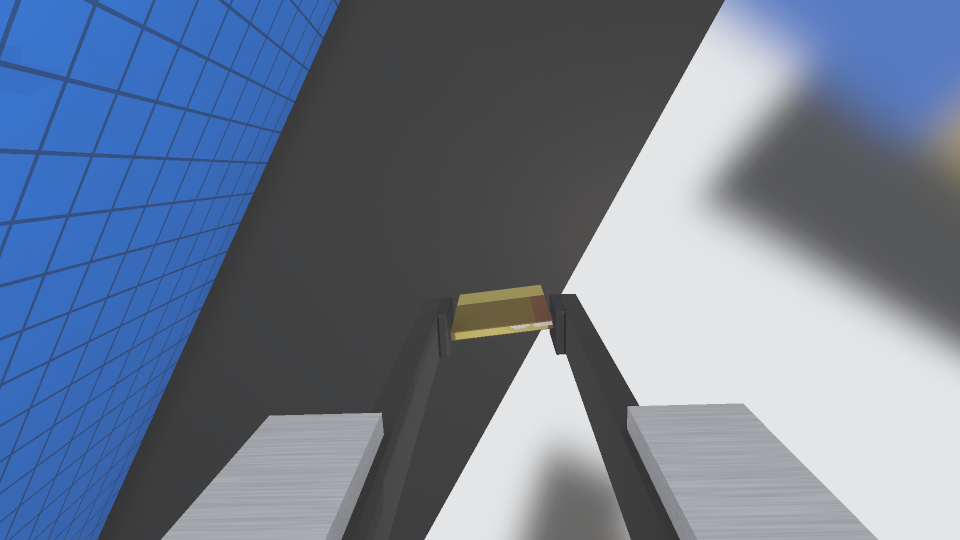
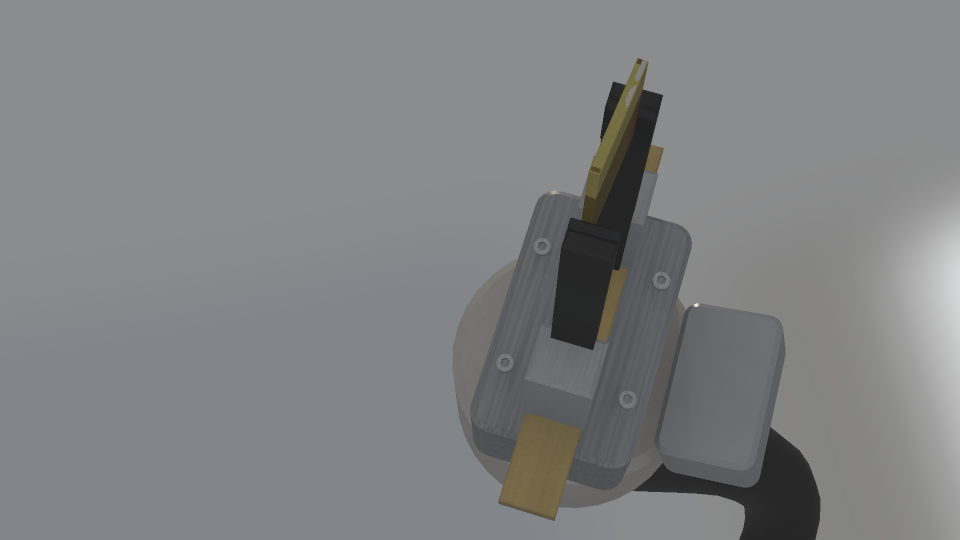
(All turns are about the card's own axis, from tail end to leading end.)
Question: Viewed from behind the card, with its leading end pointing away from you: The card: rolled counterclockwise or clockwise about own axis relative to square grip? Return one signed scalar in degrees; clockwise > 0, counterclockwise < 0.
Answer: -5.6
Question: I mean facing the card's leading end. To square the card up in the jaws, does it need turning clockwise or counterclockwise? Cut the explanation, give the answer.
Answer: counterclockwise
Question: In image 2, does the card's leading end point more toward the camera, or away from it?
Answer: toward
